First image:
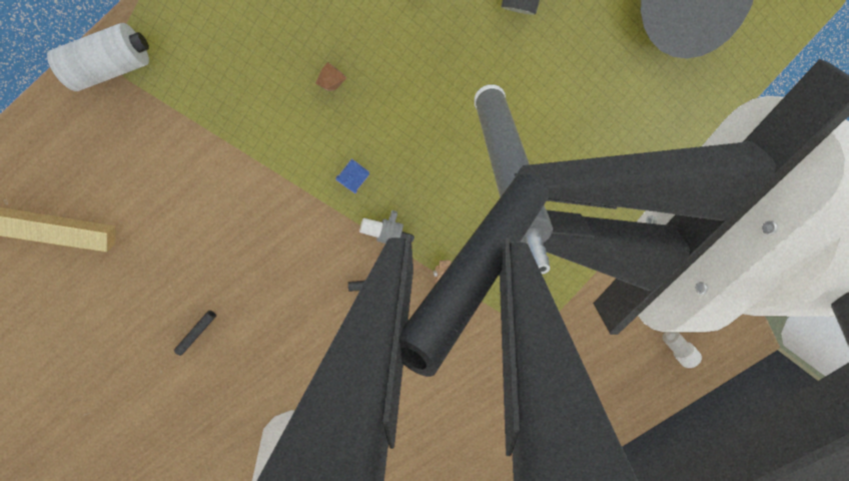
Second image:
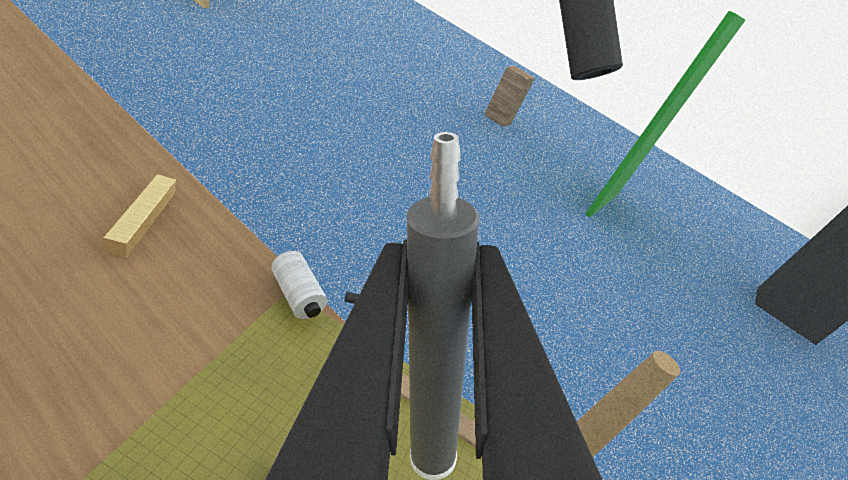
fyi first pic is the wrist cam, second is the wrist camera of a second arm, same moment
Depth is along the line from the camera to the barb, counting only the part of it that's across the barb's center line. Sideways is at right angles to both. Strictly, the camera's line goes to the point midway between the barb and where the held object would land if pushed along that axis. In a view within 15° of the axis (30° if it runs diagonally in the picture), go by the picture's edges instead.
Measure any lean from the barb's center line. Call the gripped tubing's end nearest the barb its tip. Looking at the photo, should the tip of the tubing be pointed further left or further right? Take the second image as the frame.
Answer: It should be pointed further left.
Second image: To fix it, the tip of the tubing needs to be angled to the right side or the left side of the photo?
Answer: It needs to be angled to the left side.
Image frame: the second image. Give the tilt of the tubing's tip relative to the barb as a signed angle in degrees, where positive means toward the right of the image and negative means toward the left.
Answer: +18°
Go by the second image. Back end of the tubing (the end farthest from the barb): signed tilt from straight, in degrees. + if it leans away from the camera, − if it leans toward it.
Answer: 30°
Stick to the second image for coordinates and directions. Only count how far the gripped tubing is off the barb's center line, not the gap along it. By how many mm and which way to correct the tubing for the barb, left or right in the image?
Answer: 23.3 mm left
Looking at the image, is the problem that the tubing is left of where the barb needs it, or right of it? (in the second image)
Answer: It's right of it.
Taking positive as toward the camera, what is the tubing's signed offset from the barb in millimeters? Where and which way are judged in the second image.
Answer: -23.8 mm
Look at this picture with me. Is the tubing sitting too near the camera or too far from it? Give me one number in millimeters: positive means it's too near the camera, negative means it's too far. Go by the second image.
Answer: -23.8 mm
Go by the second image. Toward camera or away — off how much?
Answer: 23.8 mm away from the camera.
